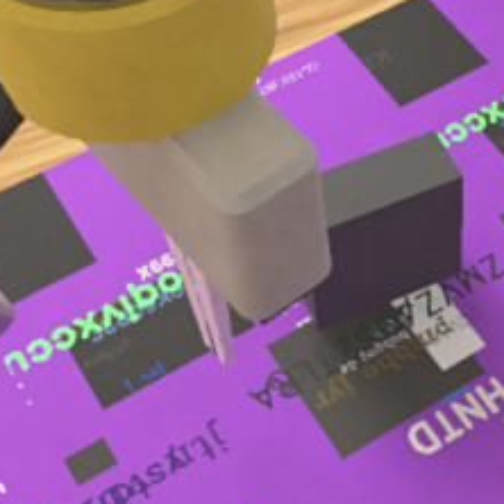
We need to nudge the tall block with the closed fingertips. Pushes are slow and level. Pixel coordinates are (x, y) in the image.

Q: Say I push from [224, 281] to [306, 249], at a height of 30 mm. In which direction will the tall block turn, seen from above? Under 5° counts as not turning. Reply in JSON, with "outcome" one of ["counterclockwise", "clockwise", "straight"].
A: {"outcome": "straight"}
